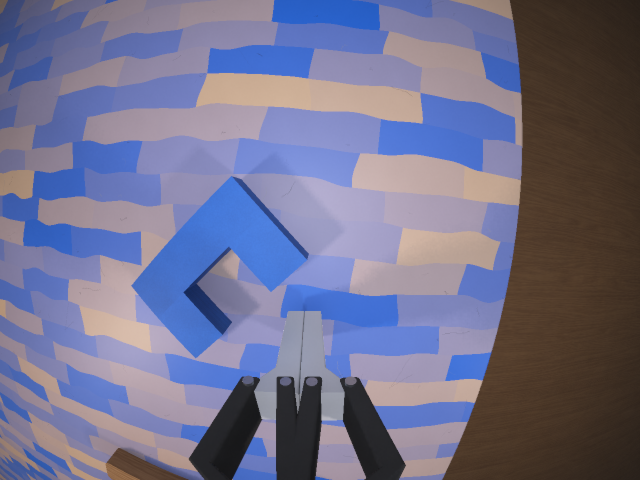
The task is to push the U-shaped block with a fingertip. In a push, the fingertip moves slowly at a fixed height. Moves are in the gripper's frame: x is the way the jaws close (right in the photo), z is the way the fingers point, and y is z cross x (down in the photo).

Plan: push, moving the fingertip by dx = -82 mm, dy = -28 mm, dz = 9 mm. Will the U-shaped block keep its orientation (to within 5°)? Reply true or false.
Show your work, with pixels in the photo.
The push goes from (305, 326) to (162, 272).
In the photo, it goes mostly left.
The center of mass is at (210, 265).
The push's line passes below the center of mass.
Pushing left, below the center of mass, turns it clockwise.
Answer: false
